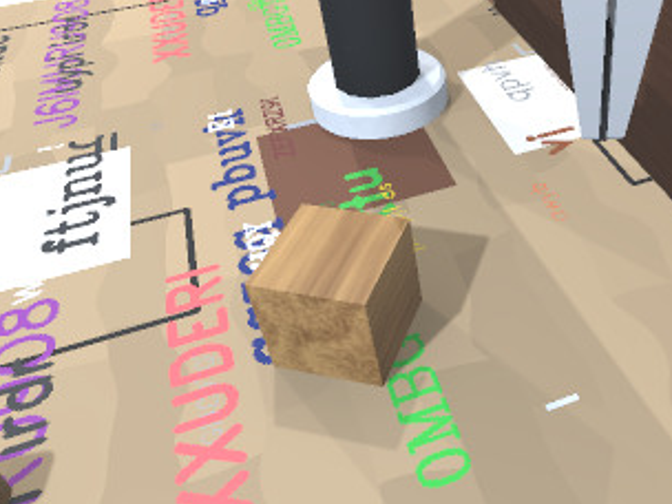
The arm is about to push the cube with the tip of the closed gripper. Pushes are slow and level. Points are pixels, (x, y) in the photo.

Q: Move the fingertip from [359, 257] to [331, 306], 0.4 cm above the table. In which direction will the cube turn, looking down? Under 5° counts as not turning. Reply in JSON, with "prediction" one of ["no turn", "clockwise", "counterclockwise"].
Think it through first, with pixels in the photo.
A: In the photo, it goes mostly down.
The center of mass is at [341, 292]. Projected to the push's height, it's at [349, 325].
The push's line passes left of the center of mass.
Pushing down, left of the center of mass, turns it counterclockwise.
Answer: {"prediction": "counterclockwise"}
